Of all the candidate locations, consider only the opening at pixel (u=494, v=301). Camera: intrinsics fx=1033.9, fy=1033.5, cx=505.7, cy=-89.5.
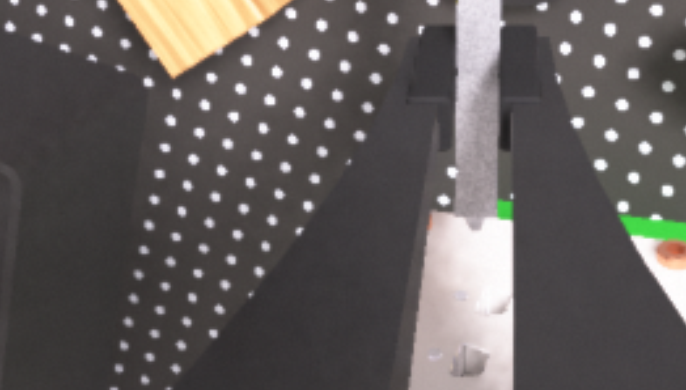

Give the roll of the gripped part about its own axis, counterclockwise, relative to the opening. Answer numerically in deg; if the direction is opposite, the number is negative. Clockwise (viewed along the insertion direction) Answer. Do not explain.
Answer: 13
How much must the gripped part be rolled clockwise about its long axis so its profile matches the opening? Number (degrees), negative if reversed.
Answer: 13
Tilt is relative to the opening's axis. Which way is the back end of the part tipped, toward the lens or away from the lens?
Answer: Away from the lens
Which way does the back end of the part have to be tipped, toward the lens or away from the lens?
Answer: Toward the lens
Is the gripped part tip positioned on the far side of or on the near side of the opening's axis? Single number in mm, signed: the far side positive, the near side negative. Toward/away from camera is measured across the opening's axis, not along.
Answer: 5.8
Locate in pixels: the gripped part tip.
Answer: [476, 228]
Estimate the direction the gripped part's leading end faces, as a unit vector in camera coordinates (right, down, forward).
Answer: [-0.02, 0.99, 0.16]
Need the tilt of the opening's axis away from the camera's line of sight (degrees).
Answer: 55
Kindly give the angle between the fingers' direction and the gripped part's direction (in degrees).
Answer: 95
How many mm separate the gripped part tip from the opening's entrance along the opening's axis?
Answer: 9.0 mm
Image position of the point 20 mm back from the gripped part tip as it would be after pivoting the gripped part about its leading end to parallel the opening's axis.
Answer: [475, 109]
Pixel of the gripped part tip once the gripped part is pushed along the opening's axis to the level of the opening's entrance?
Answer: [476, 279]
